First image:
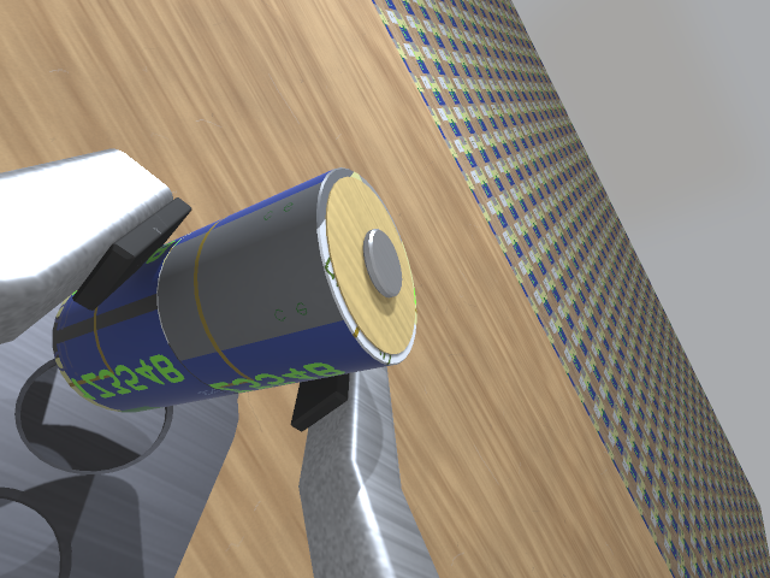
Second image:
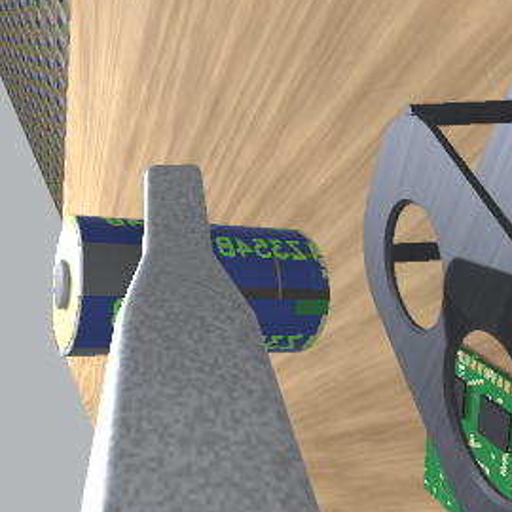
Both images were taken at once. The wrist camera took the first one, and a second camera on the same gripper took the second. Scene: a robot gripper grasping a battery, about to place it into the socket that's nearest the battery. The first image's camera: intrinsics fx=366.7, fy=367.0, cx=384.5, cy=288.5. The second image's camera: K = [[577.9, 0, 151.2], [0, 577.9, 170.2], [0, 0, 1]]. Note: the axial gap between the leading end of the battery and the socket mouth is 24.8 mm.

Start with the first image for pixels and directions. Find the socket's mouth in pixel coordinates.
[105, 405]

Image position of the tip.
[138, 338]

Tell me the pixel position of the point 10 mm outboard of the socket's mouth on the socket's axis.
[127, 382]

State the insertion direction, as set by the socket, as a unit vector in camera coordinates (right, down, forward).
[-0.73, 0.58, 0.36]

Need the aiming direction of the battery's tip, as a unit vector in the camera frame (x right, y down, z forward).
[-0.89, 0.24, 0.39]

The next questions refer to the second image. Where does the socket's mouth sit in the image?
[410, 265]

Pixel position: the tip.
[293, 289]

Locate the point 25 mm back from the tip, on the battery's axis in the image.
[187, 287]

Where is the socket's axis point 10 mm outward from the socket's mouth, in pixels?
[363, 267]

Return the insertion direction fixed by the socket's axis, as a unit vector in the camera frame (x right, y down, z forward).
[1.00, -0.04, -0.01]

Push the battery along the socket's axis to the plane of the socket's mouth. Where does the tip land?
[408, 284]

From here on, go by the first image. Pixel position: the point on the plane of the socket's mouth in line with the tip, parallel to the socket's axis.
[80, 402]

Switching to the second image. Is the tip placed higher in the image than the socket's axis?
No

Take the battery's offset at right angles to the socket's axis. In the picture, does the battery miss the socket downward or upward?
It misses downward in the picture.

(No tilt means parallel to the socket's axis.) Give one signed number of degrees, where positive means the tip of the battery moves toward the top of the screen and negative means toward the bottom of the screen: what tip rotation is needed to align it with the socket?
4

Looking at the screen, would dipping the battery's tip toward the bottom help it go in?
No

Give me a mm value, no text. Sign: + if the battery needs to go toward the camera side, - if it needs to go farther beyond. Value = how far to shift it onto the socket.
1.9

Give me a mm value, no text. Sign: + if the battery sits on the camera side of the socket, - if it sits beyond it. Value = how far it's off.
-1.9

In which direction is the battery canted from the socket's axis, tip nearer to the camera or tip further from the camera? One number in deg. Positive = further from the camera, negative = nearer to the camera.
21

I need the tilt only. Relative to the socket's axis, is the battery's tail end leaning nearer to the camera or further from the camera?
Nearer

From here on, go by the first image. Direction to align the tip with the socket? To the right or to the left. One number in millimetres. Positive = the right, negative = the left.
4.1

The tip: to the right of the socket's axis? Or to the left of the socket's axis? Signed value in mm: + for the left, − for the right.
4.1

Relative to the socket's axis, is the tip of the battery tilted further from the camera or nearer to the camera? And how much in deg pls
11° further

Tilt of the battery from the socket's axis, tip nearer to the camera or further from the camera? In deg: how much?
11° further
